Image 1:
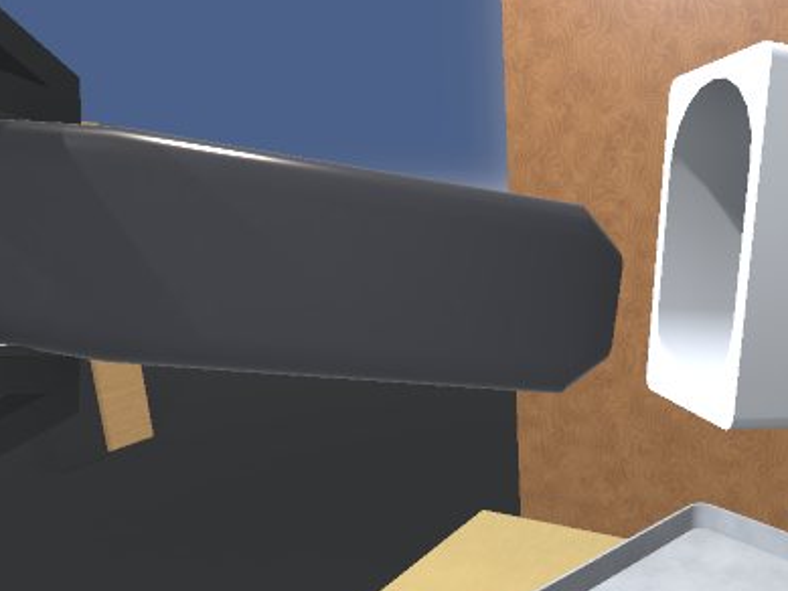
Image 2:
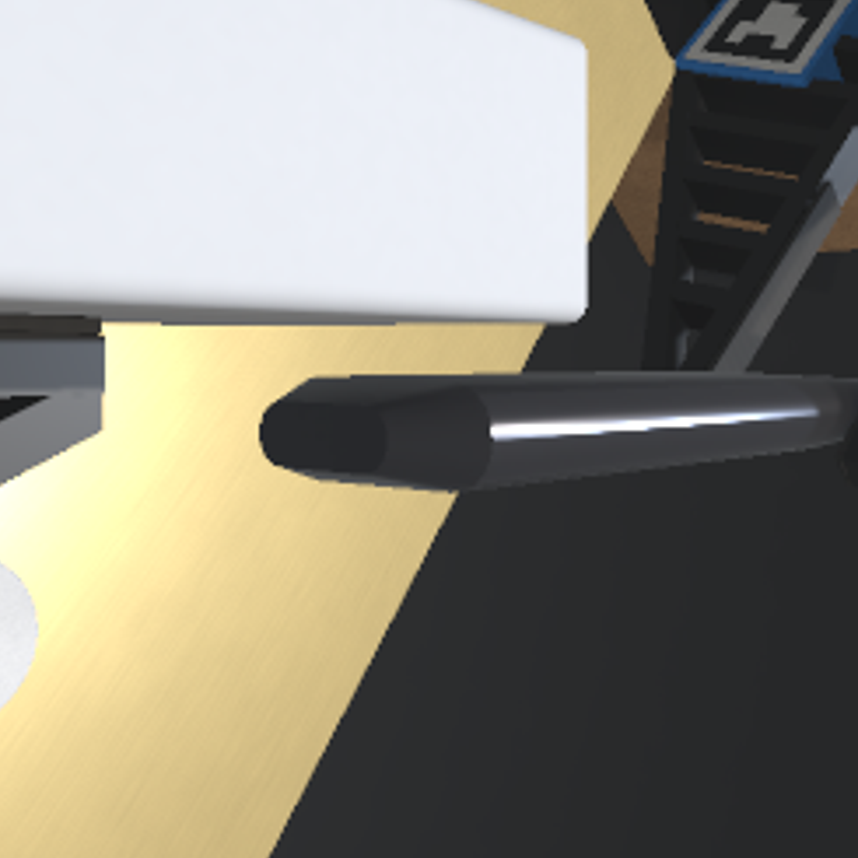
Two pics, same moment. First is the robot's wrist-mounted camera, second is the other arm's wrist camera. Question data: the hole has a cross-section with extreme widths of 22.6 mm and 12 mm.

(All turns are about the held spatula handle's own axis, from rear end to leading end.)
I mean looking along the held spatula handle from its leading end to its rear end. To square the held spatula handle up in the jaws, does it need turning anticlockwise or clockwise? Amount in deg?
clockwise, 9.3°

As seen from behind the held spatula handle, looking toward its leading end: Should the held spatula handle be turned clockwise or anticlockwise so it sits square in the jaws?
anticlockwise

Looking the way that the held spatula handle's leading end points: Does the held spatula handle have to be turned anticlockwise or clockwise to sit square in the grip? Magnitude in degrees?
anticlockwise, 9.3°

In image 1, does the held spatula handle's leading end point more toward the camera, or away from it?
away

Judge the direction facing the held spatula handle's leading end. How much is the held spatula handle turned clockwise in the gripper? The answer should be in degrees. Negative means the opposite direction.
-9.3
